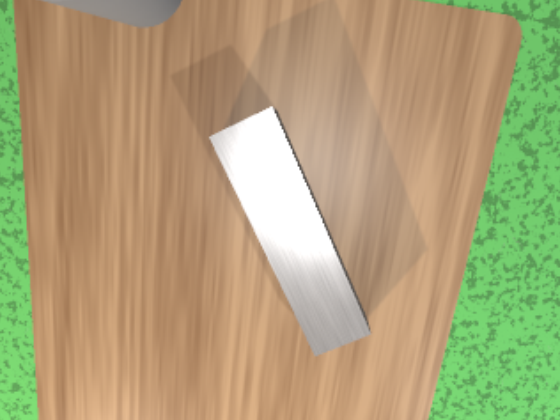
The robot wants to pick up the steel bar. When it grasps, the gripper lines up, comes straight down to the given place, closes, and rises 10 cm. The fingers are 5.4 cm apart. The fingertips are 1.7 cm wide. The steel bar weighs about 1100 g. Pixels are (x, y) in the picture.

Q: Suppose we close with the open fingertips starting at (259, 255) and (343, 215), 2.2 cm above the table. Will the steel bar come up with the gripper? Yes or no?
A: Yes
